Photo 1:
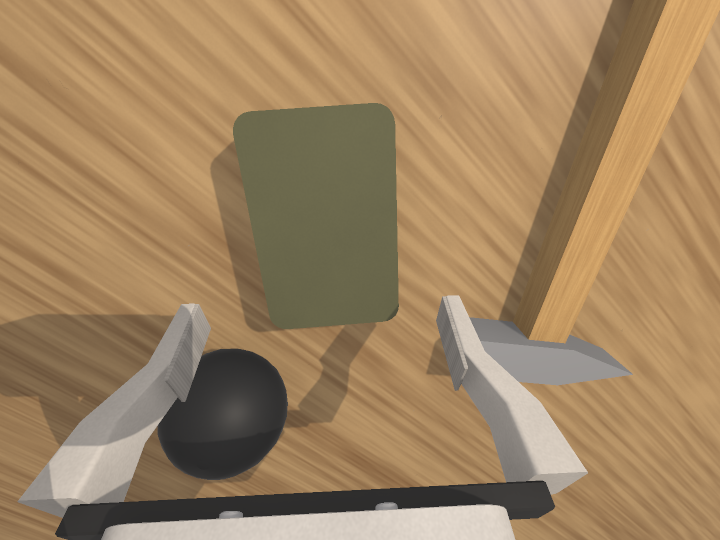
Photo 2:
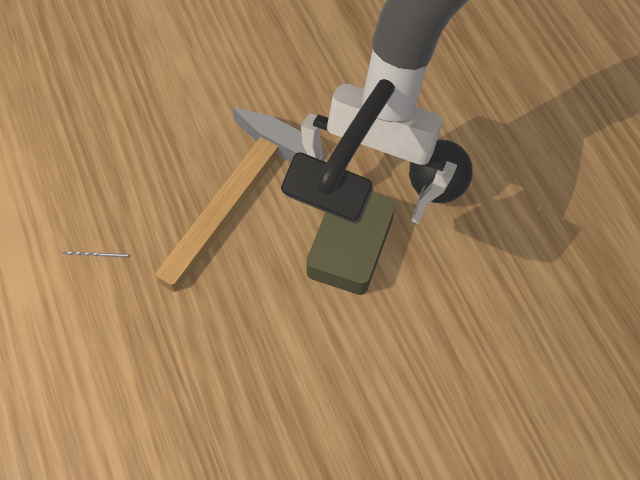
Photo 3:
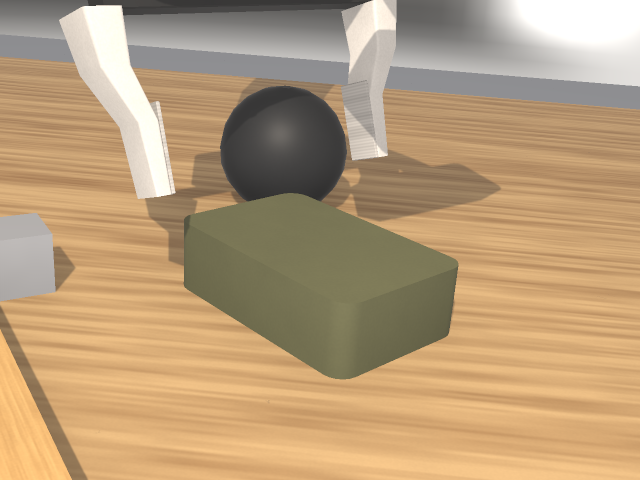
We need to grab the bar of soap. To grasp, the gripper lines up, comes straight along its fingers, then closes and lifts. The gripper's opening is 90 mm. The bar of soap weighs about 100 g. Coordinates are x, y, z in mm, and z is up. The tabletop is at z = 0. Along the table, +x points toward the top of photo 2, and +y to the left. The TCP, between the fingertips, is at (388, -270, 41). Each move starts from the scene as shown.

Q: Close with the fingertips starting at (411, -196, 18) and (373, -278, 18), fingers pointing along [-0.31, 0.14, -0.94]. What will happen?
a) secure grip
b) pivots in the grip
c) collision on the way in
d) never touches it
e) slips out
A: c

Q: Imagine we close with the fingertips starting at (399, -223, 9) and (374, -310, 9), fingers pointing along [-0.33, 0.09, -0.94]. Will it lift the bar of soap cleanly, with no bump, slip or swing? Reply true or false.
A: true

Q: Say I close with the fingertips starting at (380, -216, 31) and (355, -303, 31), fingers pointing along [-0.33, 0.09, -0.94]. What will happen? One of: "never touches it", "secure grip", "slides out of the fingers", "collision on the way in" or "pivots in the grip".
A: never touches it

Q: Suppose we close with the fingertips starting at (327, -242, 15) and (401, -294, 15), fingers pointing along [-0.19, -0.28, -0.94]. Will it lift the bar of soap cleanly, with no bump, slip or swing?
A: No

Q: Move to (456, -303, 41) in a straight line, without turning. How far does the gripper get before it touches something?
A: About 27 mm

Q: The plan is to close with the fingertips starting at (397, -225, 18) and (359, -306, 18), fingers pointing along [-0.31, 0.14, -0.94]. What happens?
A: It's held firmly, and lifts cleanly.

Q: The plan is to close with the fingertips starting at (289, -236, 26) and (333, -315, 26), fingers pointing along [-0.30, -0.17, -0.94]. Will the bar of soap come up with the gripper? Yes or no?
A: No

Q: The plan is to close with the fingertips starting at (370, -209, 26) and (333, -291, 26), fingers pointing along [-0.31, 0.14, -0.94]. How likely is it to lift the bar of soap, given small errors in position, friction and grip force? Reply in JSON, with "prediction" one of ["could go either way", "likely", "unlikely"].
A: {"prediction": "could go either way"}

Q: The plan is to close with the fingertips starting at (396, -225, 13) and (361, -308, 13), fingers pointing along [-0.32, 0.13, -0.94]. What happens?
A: It's held firmly, and lifts cleanly.

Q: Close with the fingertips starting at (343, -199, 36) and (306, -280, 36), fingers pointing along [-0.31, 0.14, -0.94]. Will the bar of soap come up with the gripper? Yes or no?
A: No

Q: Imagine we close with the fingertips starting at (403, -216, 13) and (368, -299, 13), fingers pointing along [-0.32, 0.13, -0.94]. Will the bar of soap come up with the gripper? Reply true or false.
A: true

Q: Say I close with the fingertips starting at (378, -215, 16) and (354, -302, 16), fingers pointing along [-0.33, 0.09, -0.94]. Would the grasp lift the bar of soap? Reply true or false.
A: true

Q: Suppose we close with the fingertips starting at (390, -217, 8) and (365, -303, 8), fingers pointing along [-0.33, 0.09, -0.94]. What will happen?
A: It's held firmly, and lifts cleanly.

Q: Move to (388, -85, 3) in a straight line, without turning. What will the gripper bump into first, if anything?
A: The bar of soap
